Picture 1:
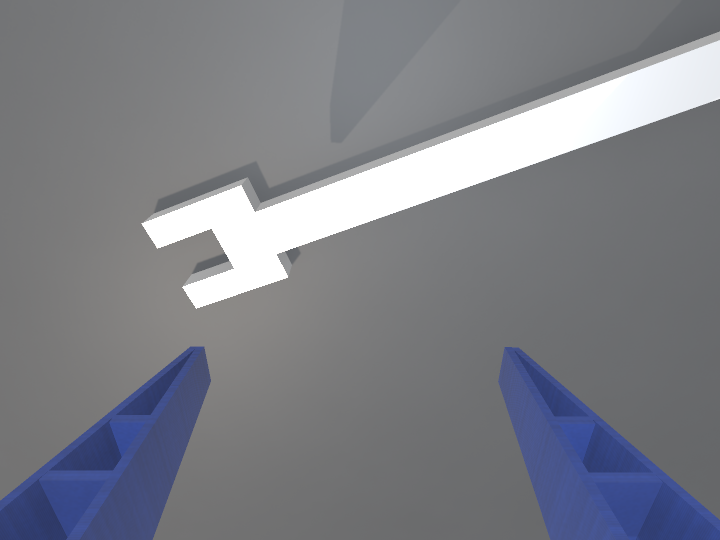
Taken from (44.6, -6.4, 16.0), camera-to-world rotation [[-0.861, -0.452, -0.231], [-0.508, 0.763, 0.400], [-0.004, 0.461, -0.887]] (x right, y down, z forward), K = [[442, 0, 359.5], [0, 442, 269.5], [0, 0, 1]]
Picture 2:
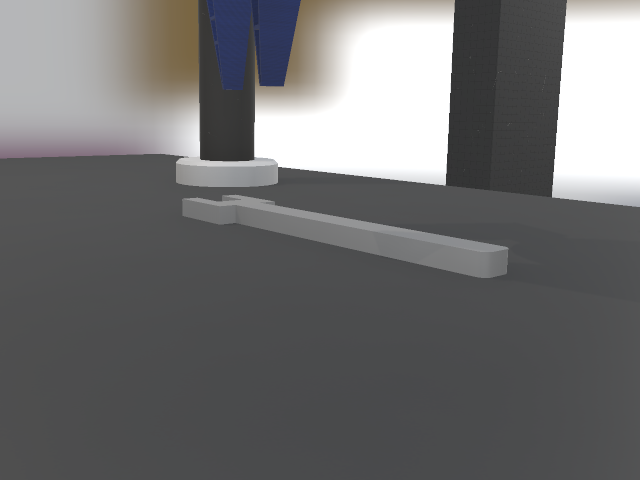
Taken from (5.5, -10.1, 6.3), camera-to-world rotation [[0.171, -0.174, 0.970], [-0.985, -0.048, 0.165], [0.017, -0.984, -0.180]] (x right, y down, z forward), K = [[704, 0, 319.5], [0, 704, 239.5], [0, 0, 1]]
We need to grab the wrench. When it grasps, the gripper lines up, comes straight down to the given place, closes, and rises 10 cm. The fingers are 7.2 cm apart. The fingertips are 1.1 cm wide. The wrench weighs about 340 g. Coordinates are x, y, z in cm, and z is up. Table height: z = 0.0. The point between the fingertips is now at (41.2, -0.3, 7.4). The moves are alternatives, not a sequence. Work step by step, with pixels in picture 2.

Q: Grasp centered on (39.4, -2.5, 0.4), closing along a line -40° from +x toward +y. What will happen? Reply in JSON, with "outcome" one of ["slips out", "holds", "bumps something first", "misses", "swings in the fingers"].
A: Open fingertips: (222, 239) and (337, 225)
Their height above the table: 0.4 cm
Way in: clear.
The fingers overlap it by 0.6 cm from their tips.
Width at the pads: 1.7 cm
Once gripped, the pads press on it head-on.
Weight: about 340 g
Center of mass: (310, 225), 0.3 cm horizontally from the middle of where it's gripped
The pads can hold that.
Answer: {"outcome": "holds"}

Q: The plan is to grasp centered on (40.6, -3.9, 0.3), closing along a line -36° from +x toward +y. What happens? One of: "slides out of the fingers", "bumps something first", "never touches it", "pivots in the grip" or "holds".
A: Open fingertips: (261, 239) and (362, 224)
Their height above the table: 0.3 cm
Way in: clear.
The fingers overlap it by 0.8 cm from their tips.
Width at the pads: 1.7 cm
Once gripped, the pads press on it head-on.
Weight: about 340 g
Center of mass: (310, 225), 0.5 cm horizontally from the middle of where it's gripped
The pads can hold that.
Answer: holds

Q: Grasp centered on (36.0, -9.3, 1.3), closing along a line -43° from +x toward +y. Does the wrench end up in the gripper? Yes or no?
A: Open fingertips: (357, 239) and (475, 225)
Their height above the table: 1.3 cm
Way in: clear.
Between the pads: nothing. They close 0.2 cm short of it.
Answer: No

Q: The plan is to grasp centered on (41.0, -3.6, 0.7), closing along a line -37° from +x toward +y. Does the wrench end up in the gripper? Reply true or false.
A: Open fingertips: (256, 229) and (359, 216)
Their height above the table: 0.7 cm
Way in: clear.
The fingers overlap it by 0.4 cm from their tips.
Width at the pads: 1.7 cm
Once gripped, the pads press on it head-on.
Weight: about 340 g
Center of mass: (310, 225), 0.0 cm horizontally from the middle of where it's gripped
The pads can hold that.
Answer: true

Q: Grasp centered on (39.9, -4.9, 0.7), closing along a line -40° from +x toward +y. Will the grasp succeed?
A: Open fingertips: (275, 233) and (384, 220)
Their height above the table: 0.7 cm
Way in: clear.
The fingers overlap it by 0.4 cm from their tips.
Width at the pads: 1.7 cm
Once gripped, the pads press on it head-on.
Weight: about 340 g
Center of mass: (310, 225), 1.7 cm horizontally from the middle of where it's gripped
The pads can hold that.
Answer: Yes.

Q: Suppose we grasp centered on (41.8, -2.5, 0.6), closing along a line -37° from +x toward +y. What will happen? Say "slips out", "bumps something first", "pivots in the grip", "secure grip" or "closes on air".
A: Open fingertips: (238, 227) and (341, 214)
Their height above the table: 0.6 cm
Way in: clear.
The fingers overlap it by 0.4 cm from their tips.
Width at the pads: 1.7 cm
Once gripped, the pads press on it head-on.
Weight: about 340 g
Center of mass: (310, 225), 1.3 cm horizontally from the middle of where it's gripped
The pads can hold that.
Answer: secure grip
